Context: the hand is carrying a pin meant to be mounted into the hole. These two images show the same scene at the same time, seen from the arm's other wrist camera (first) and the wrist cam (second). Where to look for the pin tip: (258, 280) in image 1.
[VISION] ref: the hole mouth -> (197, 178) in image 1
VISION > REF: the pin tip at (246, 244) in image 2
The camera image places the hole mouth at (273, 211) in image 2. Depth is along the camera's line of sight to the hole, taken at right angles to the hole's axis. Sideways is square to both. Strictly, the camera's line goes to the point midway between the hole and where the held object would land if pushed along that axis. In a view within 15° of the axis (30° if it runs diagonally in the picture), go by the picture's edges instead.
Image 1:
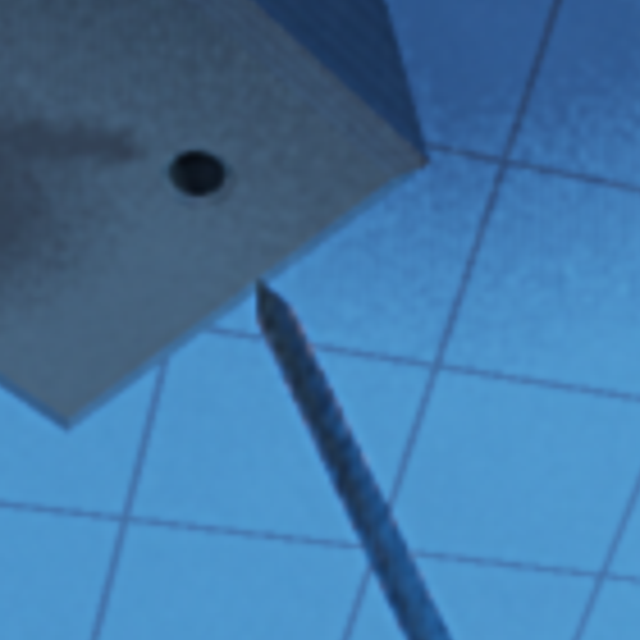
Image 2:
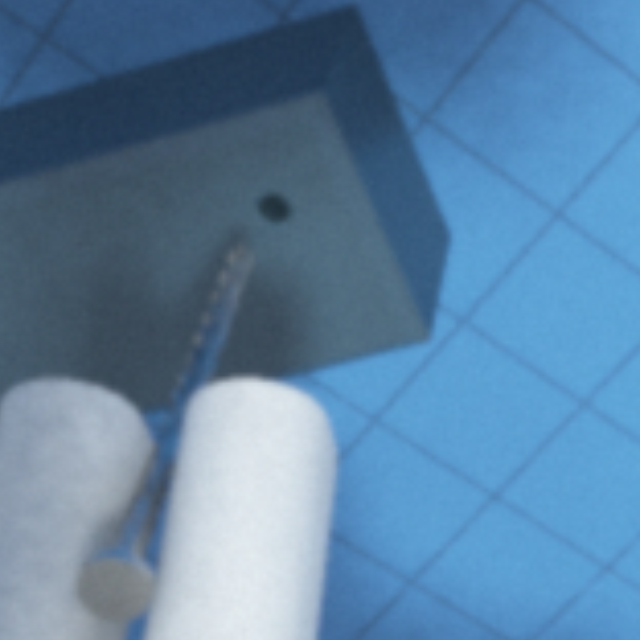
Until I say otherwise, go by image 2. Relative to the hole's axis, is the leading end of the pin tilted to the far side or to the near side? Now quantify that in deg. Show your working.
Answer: If it were straight, the pin would be seen about 31° from end-on
It's seen about 22° from end-on
Its rear end leans 31 - 22 = 9° to the near side, so its leading end points to the far side
Answer: 9° to the far side

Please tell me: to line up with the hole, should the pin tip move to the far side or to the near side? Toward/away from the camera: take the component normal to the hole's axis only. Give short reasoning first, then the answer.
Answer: Image 2: leading end at (246, 244), hole at (273, 211)
Image 1: leading end at (258, 280), hole at (197, 178)
Let g be the gap along the axis, d the offset away from image 2's camera, and s the offset to the right in image 2
s ≈ -1.3 mm
In image 2 it looks 4.1 mm out along the axis: 0.5 g + 0.87 d + 0.01 s = 4.1
In image 1 it looks 6.0 mm out along the axis: 0.58 g - 0.08 d + 0.81 s = 6.0
Solving: g = 11.9 mm, d = -2.1 mm
Answer: far side

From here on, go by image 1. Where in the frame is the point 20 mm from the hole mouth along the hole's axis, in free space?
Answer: (236, 385)

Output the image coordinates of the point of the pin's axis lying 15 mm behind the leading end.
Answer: (335, 442)

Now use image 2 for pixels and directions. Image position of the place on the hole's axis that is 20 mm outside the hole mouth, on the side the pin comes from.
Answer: (236, 307)

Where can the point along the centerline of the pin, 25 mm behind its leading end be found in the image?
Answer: (207, 346)

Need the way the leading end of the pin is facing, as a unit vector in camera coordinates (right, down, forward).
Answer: [-0.07, -0.47, 0.88]

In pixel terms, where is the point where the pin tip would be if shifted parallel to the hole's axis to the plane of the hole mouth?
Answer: (267, 190)

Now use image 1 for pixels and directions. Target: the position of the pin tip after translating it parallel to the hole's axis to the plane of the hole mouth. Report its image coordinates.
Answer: (234, 160)
